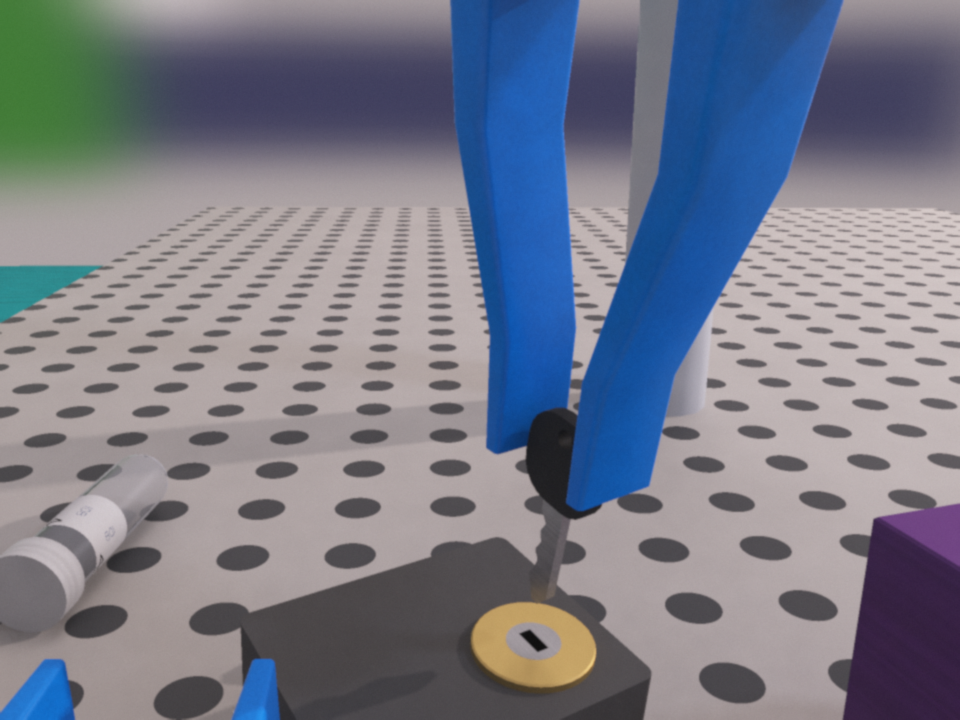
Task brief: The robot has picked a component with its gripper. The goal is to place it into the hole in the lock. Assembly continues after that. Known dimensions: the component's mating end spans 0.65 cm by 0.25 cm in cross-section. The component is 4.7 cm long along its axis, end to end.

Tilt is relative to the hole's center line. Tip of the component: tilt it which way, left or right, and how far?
4° to the right

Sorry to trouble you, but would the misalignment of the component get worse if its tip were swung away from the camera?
Yes

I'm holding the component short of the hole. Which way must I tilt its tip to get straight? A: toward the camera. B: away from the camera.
A

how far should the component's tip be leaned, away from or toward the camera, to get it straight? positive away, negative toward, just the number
-5°
